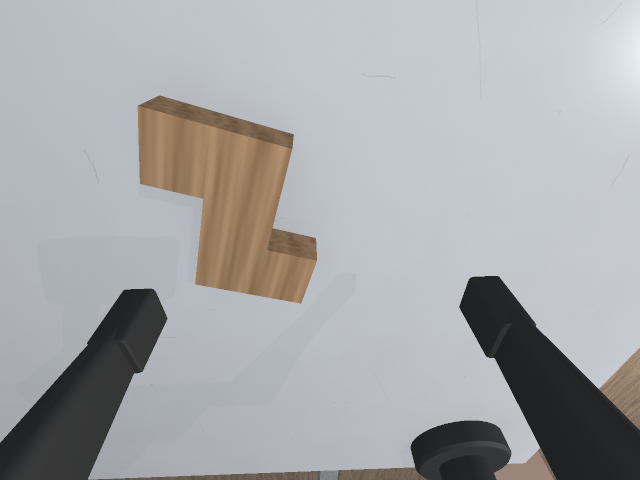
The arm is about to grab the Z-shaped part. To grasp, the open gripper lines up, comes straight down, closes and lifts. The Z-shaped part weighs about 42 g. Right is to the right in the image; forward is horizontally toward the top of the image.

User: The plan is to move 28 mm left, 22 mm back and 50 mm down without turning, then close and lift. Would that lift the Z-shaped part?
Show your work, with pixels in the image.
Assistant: Open fingertips: (157, 263) and (355, 256)
Their height above the table: 10 mm
Way in: clear.
The fingers overlap it by 9 mm from their tips.
Width at the pads: 59 mm
Once gripped, the pads press on it about 10° from head-on.
Weight: about 42 g
Center of mass: (240, 214), 26 mm horizontally from the middle of where it's gripped
The pads can hold that.
Answer: Yes.

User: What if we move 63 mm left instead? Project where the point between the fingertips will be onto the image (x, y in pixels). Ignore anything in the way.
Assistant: (118, 303)

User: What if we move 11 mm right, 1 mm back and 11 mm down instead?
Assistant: (343, 277)
